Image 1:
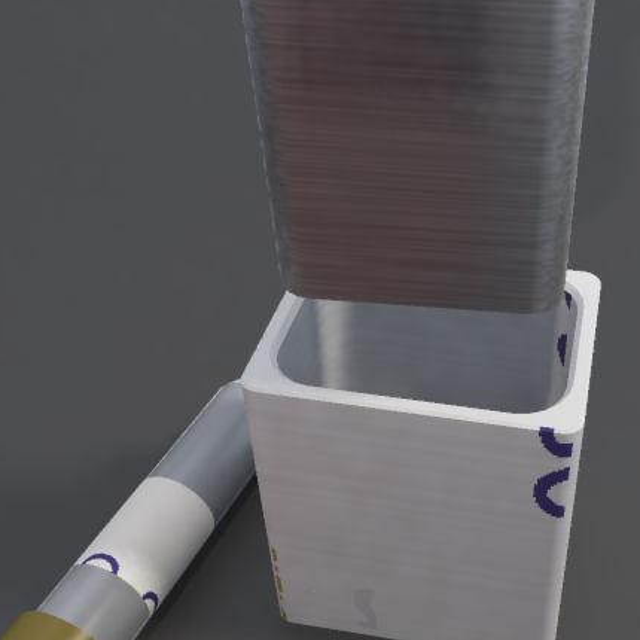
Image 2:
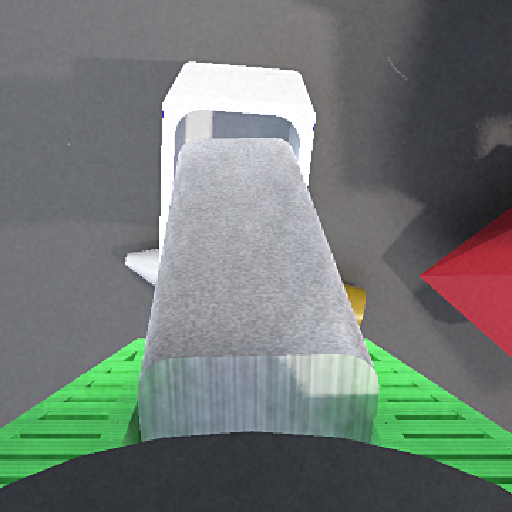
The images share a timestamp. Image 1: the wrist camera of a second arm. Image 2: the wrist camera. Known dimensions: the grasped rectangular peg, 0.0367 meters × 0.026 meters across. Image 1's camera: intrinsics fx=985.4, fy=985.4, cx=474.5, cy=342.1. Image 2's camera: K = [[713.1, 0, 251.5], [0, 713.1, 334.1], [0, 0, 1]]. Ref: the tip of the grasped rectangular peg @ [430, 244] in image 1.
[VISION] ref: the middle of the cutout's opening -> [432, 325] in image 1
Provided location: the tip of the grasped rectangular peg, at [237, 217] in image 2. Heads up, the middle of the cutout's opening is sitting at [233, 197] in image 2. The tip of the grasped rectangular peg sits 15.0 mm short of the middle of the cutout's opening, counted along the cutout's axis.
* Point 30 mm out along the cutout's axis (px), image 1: [431, 140]
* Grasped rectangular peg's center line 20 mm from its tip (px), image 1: [428, 112]
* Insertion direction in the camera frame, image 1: [-0.02, 0.77, 0.64]
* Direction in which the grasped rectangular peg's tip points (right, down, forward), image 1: [-0.02, 0.74, 0.67]
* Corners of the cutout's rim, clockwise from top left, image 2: [174, 107], [303, 118], [285, 276], [170, 268]
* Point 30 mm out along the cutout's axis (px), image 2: [230, 240]
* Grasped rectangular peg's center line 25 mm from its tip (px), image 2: [240, 259]
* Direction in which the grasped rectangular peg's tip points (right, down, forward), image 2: [-0.04, -0.48, 0.88]
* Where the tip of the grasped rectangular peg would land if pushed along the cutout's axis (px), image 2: [238, 197]
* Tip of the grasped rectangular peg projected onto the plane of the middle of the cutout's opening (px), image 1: [430, 330]
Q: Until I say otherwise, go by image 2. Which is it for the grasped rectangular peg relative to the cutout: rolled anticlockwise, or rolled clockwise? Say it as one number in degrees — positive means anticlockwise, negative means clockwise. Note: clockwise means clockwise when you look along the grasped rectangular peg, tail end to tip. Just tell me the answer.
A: +5
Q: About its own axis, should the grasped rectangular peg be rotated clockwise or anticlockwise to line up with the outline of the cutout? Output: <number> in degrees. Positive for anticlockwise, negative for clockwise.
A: -5
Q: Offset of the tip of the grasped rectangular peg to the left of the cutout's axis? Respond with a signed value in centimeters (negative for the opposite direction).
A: -0.12
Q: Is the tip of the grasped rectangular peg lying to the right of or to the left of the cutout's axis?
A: Right
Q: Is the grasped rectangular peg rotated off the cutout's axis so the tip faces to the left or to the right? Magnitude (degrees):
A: Left, 3 degrees
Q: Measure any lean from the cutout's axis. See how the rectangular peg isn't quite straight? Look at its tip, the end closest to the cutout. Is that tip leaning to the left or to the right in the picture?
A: Left
